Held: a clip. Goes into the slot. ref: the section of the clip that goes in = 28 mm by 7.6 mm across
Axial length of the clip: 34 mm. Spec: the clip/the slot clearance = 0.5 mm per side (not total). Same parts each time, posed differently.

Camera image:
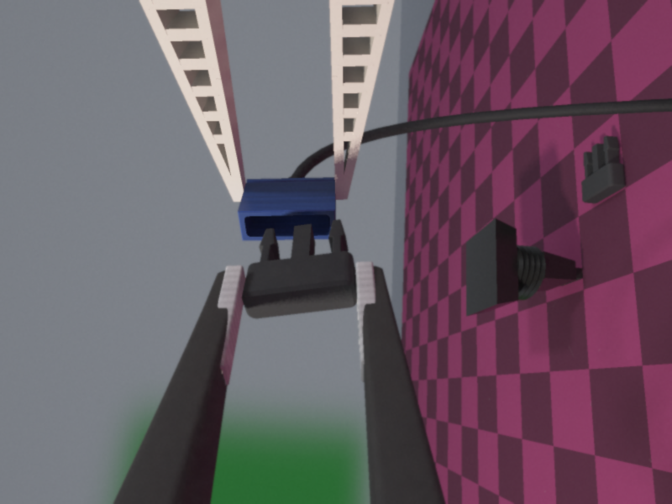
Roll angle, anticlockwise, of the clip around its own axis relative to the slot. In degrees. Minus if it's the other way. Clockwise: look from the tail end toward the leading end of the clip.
8
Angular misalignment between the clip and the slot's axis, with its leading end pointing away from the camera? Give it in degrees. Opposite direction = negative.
0
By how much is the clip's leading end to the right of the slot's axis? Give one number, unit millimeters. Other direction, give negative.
6.1

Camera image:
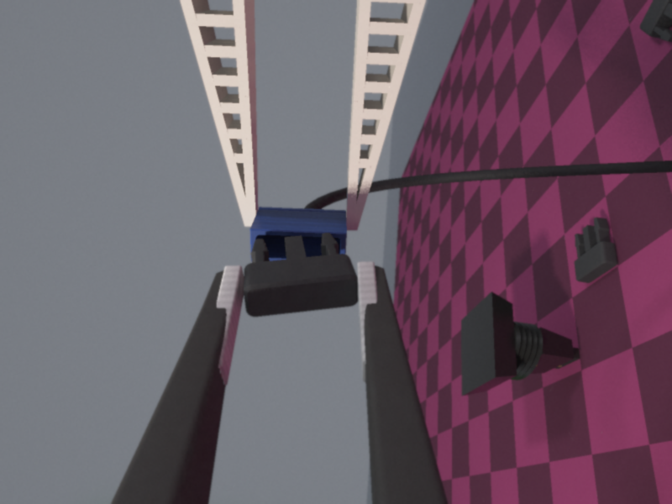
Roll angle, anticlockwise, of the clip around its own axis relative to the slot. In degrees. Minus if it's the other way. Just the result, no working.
4
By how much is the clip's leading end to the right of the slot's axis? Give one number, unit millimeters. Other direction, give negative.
-1.6

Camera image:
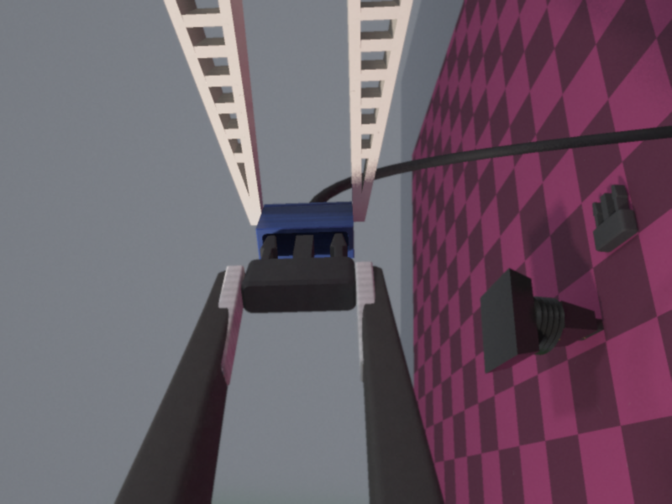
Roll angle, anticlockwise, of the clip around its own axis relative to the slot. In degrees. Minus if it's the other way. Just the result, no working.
0
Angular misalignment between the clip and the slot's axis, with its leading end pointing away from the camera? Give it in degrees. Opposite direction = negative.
0
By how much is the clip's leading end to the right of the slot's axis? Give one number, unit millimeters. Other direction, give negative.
0.0

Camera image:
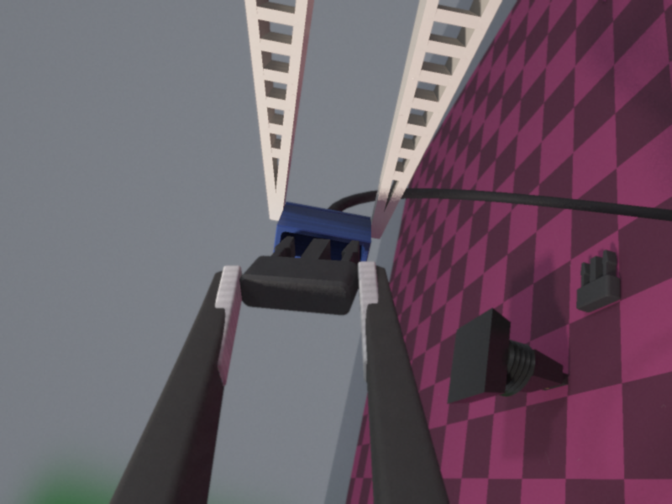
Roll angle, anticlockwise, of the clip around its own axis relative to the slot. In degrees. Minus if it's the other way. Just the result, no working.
12
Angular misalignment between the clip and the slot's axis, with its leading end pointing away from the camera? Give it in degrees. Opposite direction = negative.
1
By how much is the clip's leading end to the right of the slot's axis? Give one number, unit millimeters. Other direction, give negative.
0.4

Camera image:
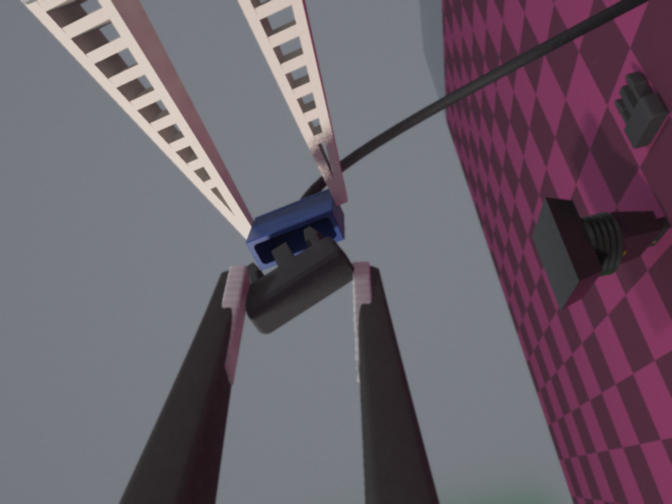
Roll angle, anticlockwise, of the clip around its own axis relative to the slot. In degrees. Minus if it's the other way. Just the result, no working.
6
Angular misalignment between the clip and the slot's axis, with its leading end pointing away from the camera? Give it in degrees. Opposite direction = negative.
11
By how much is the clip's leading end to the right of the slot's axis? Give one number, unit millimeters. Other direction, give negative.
-2.8

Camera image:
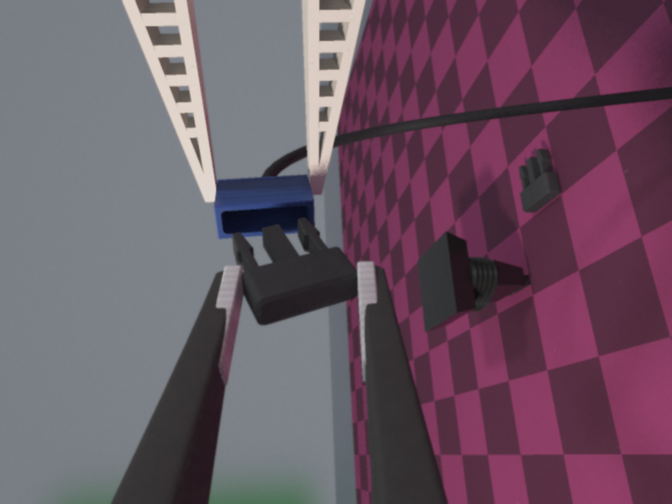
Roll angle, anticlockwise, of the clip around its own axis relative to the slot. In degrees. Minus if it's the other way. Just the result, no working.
-1
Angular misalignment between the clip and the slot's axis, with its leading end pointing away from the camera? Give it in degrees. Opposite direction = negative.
-9
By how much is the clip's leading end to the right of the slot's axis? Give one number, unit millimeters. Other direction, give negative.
1.0

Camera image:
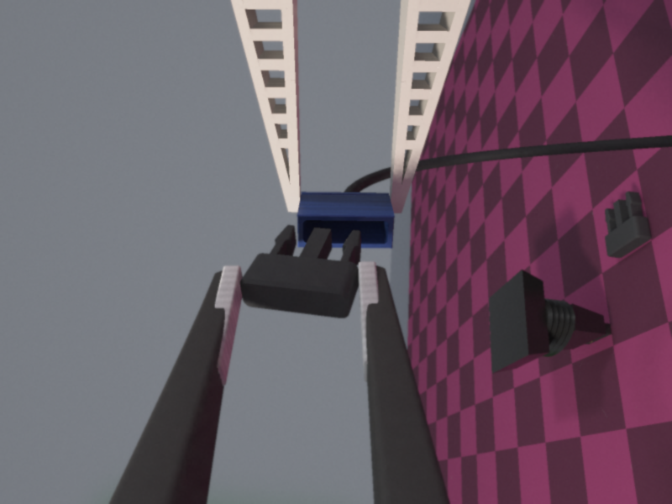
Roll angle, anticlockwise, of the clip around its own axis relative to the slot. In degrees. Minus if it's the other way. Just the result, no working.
3
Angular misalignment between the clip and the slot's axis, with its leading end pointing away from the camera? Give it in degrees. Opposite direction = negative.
-8
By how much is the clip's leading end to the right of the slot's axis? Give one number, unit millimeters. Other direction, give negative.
-7.3

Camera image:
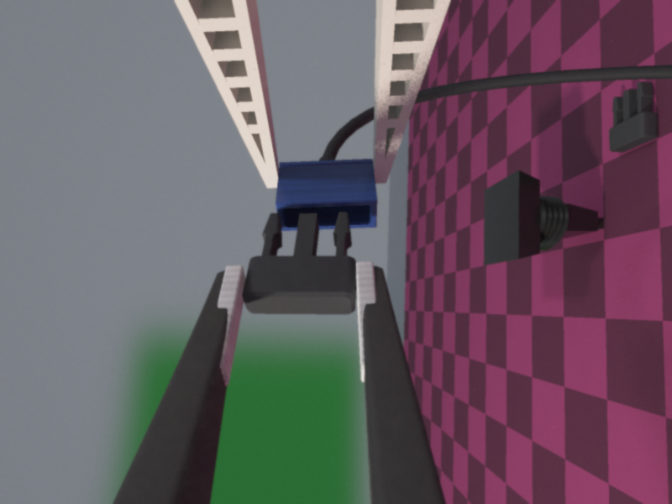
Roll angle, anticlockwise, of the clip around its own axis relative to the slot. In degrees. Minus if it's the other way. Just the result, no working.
3
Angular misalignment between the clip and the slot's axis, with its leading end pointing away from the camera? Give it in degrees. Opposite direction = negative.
-4
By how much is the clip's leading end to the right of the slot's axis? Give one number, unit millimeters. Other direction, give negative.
-5.7
